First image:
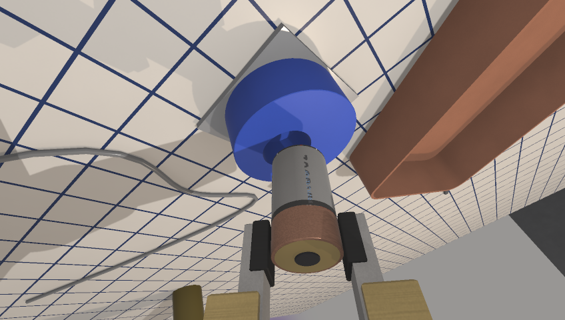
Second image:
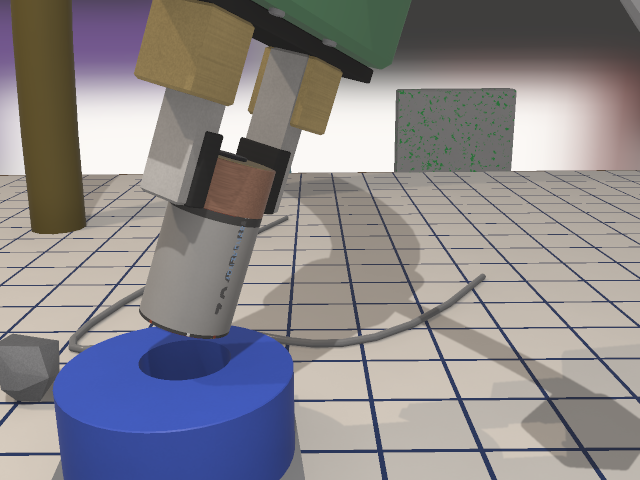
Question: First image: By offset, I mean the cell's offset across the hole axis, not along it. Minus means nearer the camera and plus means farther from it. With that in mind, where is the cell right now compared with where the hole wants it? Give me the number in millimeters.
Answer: -3 mm
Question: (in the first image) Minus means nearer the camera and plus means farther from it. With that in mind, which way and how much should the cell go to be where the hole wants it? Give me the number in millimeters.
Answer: +3 mm
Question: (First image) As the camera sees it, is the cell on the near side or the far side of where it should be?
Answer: the near side
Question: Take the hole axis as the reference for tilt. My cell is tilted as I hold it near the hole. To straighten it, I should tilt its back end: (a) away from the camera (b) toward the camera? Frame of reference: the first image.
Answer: a
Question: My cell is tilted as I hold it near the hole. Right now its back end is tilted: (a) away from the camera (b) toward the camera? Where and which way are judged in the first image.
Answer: b
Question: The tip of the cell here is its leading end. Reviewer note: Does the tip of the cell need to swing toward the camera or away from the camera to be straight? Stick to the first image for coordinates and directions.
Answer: The tip needs to swing 14° toward the camera.
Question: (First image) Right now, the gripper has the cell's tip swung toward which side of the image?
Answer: Right
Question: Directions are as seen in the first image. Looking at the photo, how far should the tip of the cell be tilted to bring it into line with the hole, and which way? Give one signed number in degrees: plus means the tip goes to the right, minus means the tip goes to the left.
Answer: -13°
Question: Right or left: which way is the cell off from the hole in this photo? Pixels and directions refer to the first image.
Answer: It's off to the right.
